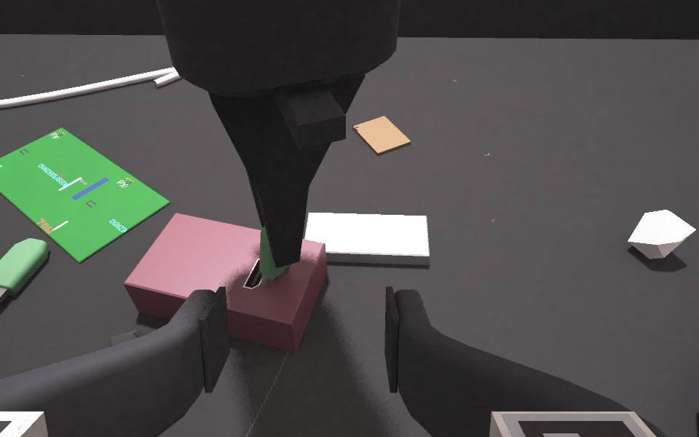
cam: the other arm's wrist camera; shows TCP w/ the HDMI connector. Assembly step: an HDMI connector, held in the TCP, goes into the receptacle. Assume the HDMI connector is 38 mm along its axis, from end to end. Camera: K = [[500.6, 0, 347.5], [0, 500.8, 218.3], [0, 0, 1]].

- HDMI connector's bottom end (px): [277, 276]
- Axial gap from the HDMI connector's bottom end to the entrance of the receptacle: 1 mm
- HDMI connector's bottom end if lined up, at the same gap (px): [257, 272]
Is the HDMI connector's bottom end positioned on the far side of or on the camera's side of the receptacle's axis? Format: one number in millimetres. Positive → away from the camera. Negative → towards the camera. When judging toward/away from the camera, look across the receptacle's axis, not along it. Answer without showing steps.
-4
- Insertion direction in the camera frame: [0.01, 0.70, 0.71]
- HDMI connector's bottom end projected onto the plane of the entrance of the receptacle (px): [277, 277]
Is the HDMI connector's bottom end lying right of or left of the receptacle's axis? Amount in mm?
Right, 8 mm
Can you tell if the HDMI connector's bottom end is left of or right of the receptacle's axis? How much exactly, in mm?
Right, 8 mm
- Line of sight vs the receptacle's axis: 39°
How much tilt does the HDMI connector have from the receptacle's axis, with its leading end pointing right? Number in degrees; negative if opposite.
-8
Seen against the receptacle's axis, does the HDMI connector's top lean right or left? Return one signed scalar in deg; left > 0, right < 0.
-8
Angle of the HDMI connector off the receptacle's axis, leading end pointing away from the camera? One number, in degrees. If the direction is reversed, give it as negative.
5
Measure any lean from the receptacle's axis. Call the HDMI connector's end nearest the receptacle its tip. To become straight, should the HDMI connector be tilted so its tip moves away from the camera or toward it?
It should be tilted so its tip moves toward the camera.
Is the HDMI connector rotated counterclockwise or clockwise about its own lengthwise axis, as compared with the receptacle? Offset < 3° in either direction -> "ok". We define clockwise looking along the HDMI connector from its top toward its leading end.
Clockwise
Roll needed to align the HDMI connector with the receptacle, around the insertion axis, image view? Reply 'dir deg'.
ccw 22
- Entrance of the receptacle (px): [257, 274]
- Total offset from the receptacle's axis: 9 mm
